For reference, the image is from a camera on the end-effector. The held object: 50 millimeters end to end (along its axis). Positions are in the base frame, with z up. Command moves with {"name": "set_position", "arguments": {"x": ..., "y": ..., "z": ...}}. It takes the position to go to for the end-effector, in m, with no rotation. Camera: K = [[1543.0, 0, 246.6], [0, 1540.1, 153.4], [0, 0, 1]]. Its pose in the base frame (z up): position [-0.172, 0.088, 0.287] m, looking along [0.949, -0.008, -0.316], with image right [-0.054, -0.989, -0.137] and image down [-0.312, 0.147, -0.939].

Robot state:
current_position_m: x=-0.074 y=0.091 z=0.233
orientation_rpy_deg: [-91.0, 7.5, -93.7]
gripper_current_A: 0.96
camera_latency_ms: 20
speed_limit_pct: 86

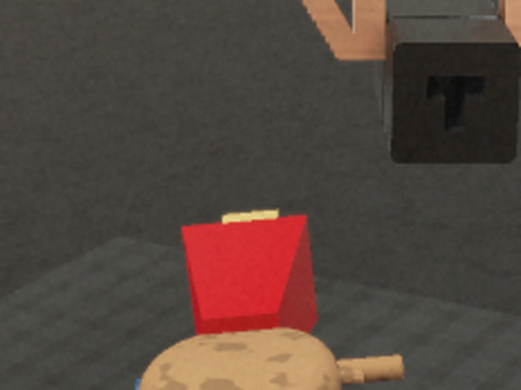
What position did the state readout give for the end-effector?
x=-0.074 y=0.091 z=0.233

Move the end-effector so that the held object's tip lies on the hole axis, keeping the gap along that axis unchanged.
{"name": "set_position", "arguments": {"x": -0.075, "y": 0.069, "z": 0.240}}
